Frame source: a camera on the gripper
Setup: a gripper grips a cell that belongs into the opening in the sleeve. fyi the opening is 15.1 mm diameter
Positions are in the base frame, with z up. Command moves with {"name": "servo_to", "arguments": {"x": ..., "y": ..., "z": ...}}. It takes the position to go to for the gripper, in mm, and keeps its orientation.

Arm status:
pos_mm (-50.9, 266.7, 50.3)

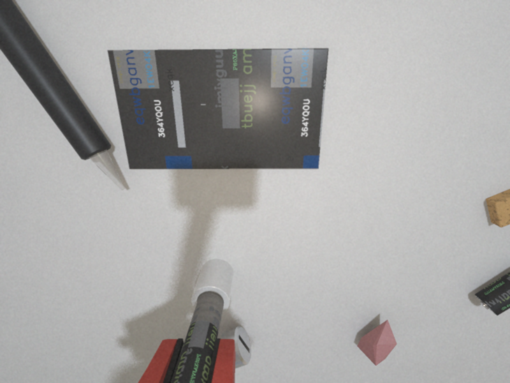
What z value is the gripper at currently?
50.3 mm
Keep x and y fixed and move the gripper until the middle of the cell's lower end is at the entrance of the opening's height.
{"name": "servo_to", "arguments": {"x": -50.9, "y": 266.7, "z": 47.2}}
